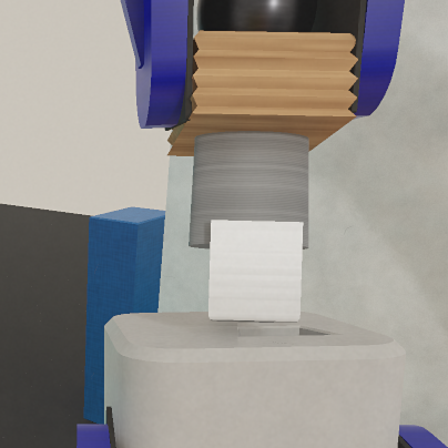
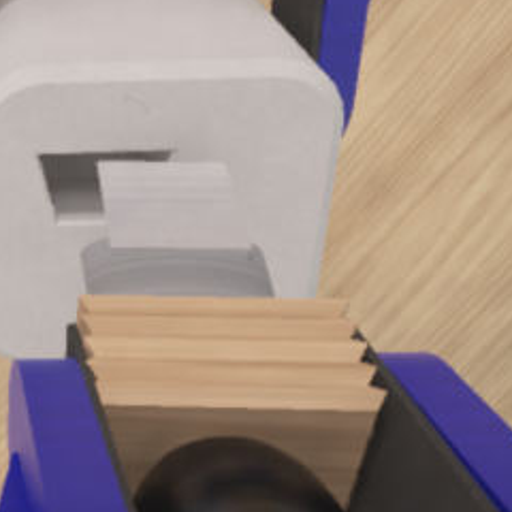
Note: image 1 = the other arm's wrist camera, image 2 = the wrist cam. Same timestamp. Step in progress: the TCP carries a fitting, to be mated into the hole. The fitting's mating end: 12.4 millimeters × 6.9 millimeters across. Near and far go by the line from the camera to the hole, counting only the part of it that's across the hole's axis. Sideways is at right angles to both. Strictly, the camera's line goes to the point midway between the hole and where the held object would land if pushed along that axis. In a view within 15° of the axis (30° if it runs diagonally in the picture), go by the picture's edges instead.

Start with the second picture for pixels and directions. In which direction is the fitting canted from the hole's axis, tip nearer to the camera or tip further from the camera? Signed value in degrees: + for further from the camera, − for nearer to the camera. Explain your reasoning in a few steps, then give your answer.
Tip at (156, 188)
30 mm back along its center line: (206, 415)
If it were straight, that would be at (232, 364)
The difference has a component of 44.5 px further from the camera
At about 10.26 px/mm, that's 44.5 / 10.26 = 4.3 mm
Its tail end leans asin(4.3 / 30) = 8° that way, so its tip points nearer to the camera
Final answer: -8
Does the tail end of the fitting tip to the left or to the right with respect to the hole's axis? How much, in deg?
left, 6°
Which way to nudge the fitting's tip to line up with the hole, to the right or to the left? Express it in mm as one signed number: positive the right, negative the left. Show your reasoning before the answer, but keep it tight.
Tip at (156, 188), hole at (103, 188)
Gap along the axis ≈ 1.6 mm
Pushed straight in, it lands at (153, 181)
Its miss has a component of 49.3 px to the right
Scale that way ≈ 10.05 px/mm
Offset = 49.3 / 10.05 = 4.9 mm
Final answer: -4.9
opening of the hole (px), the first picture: (279, 330)
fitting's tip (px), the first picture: (245, 321)
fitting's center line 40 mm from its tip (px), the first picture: (254, 36)
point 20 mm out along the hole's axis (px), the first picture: (286, 186)
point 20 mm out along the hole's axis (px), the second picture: (138, 292)
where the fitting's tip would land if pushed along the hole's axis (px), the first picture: (245, 332)
